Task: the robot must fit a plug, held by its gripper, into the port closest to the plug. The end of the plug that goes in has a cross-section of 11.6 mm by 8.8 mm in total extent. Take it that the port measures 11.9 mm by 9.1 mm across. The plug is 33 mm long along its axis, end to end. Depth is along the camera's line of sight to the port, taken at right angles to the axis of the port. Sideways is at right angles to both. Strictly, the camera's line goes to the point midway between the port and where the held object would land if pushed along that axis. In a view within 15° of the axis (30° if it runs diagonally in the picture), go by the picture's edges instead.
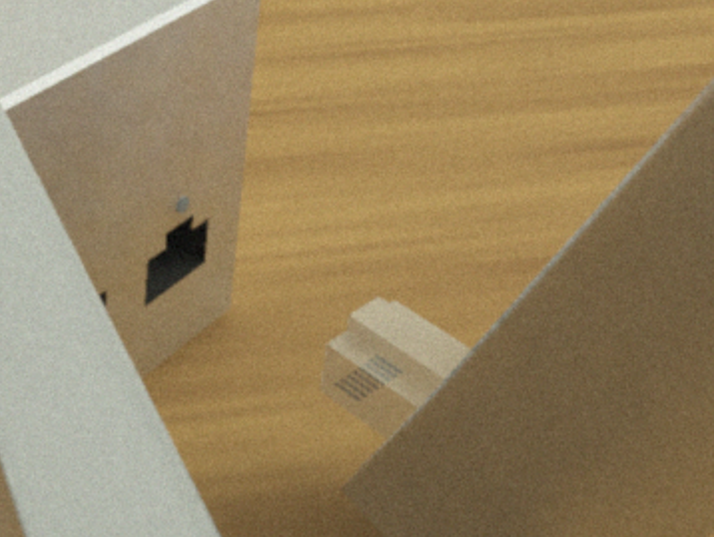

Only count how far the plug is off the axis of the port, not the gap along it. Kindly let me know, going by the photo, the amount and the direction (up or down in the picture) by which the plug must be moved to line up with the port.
Down, 1.6 mm
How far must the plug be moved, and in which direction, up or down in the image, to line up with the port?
1.6 mm down
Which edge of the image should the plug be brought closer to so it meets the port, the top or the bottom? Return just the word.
bottom
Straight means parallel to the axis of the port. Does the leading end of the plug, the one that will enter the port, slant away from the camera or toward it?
away
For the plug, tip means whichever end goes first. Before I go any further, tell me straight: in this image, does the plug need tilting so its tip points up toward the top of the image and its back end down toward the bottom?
No
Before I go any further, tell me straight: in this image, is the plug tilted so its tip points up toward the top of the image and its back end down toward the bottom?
Yes
